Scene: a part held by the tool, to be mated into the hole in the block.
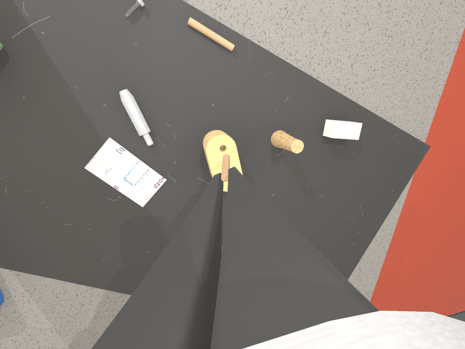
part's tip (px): (226, 157)
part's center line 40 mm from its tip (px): (225, 176)
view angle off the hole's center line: 14 degrees
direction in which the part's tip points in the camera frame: [-0.01, -0.36, 0.93]
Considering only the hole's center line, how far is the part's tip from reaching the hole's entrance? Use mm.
Hard to tell from nearly end-on: about 17 to 39 mm. A side view would settle it.
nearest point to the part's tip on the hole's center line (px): (227, 153)
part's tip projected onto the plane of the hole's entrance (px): (222, 151)
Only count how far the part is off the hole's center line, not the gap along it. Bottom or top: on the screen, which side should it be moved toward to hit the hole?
top
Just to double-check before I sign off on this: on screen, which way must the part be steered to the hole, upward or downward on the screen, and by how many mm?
Upward, 2.8 mm
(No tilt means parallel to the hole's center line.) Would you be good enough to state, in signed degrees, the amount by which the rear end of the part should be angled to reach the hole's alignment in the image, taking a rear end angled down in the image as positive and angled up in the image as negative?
-4°
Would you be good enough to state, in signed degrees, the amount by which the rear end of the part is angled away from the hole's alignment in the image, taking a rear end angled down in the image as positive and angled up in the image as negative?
+4°
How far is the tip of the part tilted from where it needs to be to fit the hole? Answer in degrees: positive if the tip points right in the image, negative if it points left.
+11°
